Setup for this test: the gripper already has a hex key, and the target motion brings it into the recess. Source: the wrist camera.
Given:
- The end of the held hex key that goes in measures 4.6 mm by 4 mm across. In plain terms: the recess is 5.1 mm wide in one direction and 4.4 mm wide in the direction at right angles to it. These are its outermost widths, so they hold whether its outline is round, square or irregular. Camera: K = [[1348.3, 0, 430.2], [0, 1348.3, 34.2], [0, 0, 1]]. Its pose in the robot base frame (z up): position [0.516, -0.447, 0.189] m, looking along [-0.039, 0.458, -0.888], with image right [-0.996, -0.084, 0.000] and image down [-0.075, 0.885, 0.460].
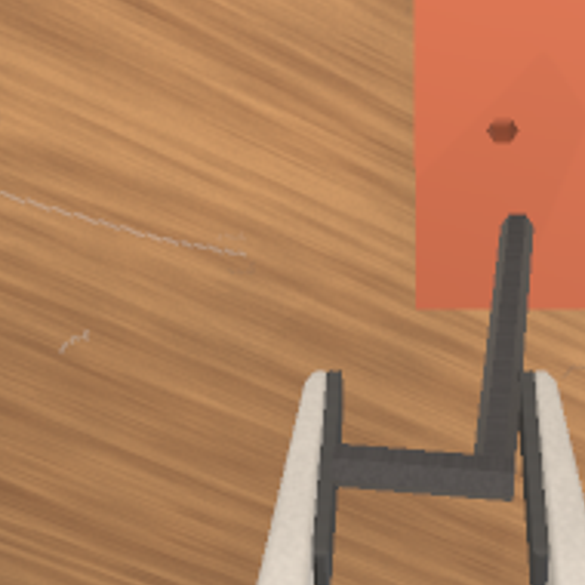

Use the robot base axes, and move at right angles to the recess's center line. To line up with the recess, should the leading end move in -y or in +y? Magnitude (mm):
+y, 2 mm

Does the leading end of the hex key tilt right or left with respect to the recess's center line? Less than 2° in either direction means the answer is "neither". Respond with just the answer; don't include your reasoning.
Right

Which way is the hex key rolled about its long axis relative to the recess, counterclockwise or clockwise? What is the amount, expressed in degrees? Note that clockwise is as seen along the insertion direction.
Unclear from this view: somewhere between 7° clockwise and 22° counterclockwise. A closer look or another angle would help.

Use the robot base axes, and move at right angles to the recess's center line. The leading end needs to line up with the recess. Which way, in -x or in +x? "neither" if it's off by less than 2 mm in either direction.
neither

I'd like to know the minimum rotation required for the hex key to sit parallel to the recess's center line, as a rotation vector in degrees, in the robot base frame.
[-1, -7, 0]

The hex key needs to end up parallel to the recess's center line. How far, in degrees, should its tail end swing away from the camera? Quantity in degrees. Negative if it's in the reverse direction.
3

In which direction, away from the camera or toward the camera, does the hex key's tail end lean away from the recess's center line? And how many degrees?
Toward, 3°

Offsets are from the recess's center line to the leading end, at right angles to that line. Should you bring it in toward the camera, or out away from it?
Out away from it

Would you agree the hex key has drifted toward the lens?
Yes
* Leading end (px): [517, 225]
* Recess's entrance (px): [502, 130]
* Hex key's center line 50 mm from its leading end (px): [491, 489]
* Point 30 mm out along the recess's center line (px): [513, 245]
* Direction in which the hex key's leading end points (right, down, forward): [0.11, -0.43, 0.90]
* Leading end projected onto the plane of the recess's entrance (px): [507, 122]
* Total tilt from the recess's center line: 7°
